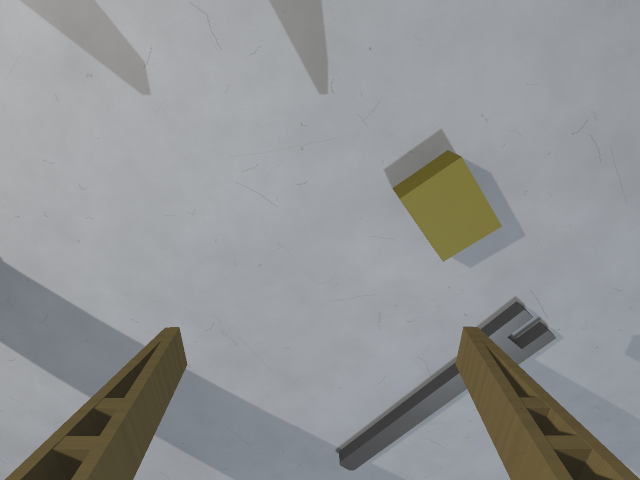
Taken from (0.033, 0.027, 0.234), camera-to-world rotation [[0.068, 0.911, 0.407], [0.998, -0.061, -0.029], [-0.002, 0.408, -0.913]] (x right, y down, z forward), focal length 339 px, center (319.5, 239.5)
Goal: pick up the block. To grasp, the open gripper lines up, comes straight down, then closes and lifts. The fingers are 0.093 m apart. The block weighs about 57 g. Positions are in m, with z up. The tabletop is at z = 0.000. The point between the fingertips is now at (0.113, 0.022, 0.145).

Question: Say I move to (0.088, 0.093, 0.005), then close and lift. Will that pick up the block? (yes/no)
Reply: no
